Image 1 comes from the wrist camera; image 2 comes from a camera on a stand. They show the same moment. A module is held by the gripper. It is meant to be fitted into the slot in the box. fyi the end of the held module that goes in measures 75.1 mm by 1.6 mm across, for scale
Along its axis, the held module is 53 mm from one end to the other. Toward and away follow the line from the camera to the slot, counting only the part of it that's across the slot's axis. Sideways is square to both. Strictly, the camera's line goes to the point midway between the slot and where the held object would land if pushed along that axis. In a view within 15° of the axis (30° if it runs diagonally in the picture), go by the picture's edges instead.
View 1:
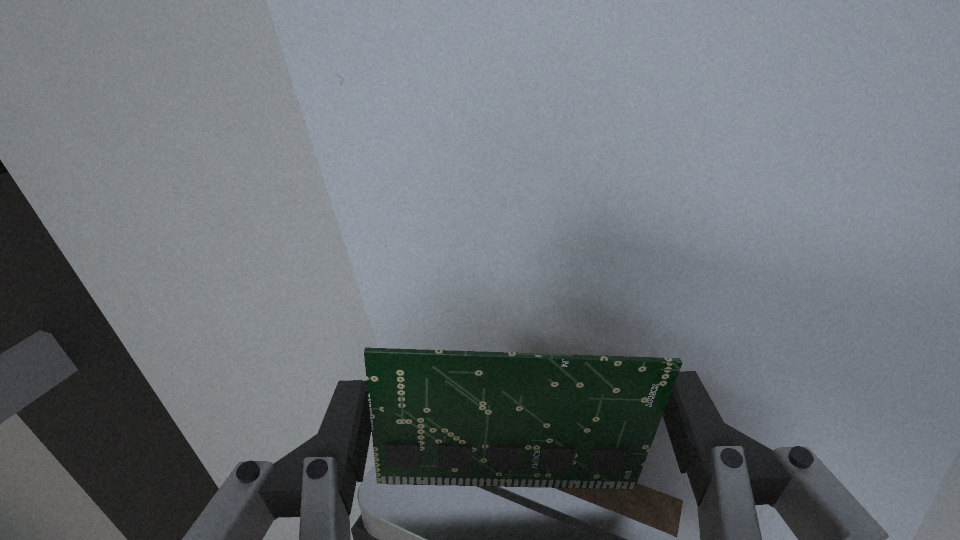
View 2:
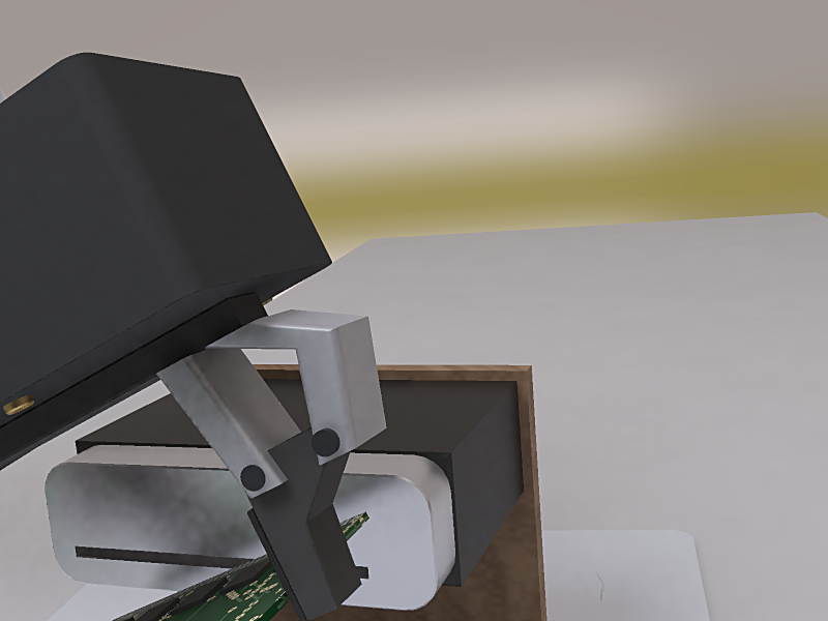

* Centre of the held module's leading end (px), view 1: (506, 484)
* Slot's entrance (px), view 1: (540, 508)
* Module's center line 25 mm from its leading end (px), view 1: (514, 429)
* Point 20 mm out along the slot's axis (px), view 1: (545, 469)
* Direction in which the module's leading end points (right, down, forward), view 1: [-0.06, 0.81, 0.58]
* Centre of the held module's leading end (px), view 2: (233, 571)
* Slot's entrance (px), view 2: (214, 561)
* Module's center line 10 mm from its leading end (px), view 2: (209, 593)
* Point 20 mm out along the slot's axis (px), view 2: (168, 600)
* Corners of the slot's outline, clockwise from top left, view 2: (79, 547), (362, 567), (363, 577), (80, 556)
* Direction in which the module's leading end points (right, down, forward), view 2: [0.36, -0.23, 0.90]
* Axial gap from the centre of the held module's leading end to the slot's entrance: 9 mm
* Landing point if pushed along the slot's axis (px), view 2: (252, 554)
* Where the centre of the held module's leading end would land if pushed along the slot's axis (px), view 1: (506, 502)

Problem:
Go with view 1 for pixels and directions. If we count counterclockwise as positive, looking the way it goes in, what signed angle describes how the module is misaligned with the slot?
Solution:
25°

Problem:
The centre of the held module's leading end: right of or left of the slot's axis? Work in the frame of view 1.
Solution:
Left

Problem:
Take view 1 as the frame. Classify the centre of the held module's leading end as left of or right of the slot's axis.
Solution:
Left

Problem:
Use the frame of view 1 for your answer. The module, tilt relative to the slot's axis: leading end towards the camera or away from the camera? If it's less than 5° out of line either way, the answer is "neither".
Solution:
neither

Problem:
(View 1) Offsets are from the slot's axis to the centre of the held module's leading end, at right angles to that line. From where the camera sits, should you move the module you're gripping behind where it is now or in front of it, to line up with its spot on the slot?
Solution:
In front

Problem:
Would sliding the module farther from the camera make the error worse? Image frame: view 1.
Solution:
Yes
